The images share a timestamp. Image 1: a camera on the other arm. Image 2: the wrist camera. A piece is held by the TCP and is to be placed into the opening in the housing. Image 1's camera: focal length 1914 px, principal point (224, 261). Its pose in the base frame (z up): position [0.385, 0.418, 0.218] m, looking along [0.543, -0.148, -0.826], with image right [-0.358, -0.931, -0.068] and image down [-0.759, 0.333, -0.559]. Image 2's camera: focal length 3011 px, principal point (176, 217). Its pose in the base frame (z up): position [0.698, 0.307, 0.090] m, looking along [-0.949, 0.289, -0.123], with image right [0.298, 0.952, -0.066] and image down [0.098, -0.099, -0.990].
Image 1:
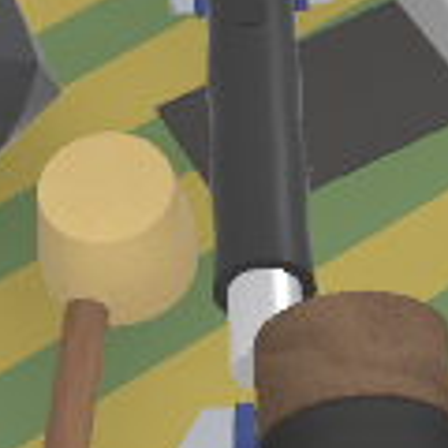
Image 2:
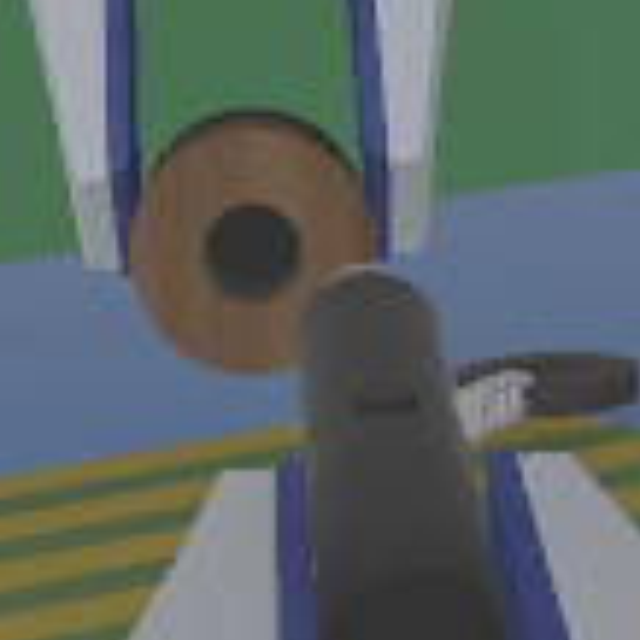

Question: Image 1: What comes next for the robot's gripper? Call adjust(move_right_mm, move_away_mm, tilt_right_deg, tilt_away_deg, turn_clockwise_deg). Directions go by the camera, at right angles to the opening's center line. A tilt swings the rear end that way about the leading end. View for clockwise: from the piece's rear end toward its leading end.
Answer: adjust(8.4, -4.9, 0, -6, 0)
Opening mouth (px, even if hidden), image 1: (352, 343)
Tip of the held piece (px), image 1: (268, 371)
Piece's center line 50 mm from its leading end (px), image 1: (251, 21)
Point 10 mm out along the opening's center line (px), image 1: (344, 258)
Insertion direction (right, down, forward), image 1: [0.04, 0.83, -0.55]
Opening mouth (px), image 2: (253, 253)
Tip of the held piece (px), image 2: (364, 309)
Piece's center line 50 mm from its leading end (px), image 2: (392, 500)
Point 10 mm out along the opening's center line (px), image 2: (252, 269)
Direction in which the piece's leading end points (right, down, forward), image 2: [0.03, -0.21, 0.98]
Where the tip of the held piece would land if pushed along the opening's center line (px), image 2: (363, 308)
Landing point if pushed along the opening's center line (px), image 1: (268, 374)
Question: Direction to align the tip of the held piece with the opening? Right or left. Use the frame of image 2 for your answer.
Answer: Left
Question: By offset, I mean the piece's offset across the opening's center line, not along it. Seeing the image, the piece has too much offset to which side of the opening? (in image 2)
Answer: The right
